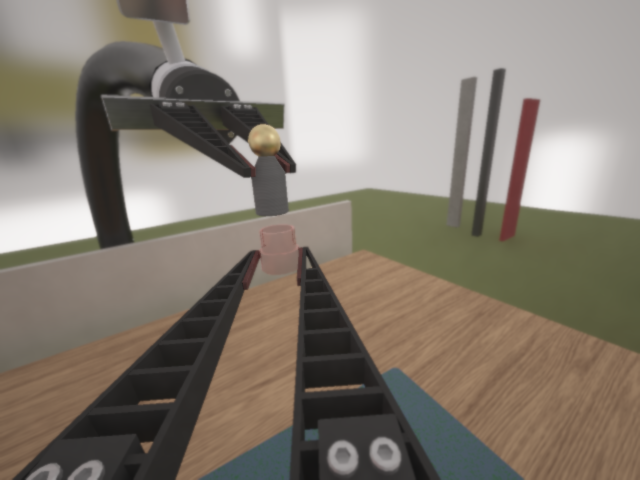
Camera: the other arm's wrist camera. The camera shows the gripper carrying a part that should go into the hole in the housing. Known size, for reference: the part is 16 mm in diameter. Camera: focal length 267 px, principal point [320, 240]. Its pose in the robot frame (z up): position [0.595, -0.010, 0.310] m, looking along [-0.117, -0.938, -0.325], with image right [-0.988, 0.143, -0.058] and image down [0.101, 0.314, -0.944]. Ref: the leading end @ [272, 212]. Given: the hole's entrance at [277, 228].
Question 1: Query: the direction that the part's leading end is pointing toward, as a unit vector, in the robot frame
[0.01, 0.01, -1.00]

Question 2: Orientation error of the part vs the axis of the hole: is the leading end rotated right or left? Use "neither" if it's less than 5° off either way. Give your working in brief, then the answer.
Leading end at [272, 212]
30 mm back along its center line: [265, 147]
If it were straight, that would be at [264, 147]
The difference has a component of 0.4 px right
At about 2.24 px/mm, that's 0.4 / 2.24 = 0.2 mm
Its tail end leans asin(0.2 / 30) = 0° that way
So: neither

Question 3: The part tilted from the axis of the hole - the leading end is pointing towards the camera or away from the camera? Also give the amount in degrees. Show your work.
If it were straight, the part would be seen about 79° from end-on
It's seen about 78° from end-on
Its tail end leans 79 - 78 = 1° towards the camera, so its leading end points away from the camera
So: Away, 1°

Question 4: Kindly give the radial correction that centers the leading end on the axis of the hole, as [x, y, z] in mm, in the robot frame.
[-0.4, -20.8, -0.5]
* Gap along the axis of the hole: 13.5 mm
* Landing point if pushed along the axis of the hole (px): [275, 239]
